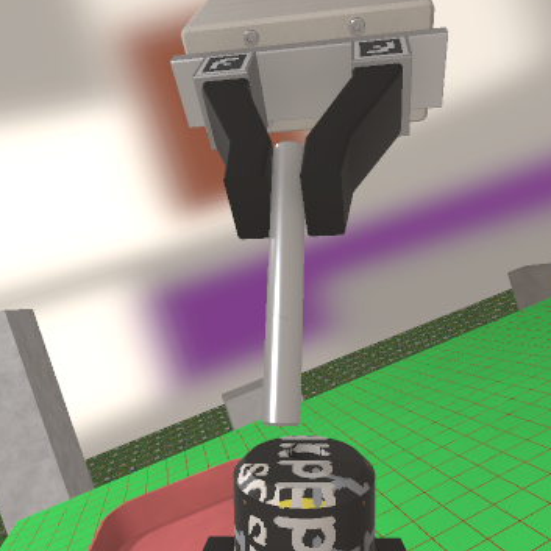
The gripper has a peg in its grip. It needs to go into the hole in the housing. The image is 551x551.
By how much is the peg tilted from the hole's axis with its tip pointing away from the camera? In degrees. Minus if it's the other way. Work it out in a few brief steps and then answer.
If it were straight, the peg would be seen about 69° from end-on
It's seen about 87° from end-on
Its back end leans 87 - 69 = 18° away from the camera, so its tip points toward the camera
=> -18
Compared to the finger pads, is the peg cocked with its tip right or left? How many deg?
1 deg left
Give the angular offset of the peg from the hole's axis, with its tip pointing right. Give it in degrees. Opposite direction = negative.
-2
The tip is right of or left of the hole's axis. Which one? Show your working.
Tip at (280, 425), hole at (305, 451)
Gap along the axis ≈ 6.6 mm
Pushed straight in, it lands at (281, 456)
Its miss has a component of 24.1 px left
Scale that way ≈ 4.77 px/mm
Offset = 24.1 / 4.77 = 5.1 mm
=> Left
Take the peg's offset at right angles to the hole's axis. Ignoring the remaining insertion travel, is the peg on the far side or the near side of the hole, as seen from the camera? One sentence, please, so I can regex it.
It is on the near side.
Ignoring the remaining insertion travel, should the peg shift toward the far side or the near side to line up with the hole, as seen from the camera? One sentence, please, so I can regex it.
It should shift toward the far side.
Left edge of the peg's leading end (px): (264, 424)
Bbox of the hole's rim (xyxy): [285, 443, 324, 460]
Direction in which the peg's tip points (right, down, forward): [-0.03, 0.96, -0.26]
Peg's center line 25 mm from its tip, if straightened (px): (280, 304)
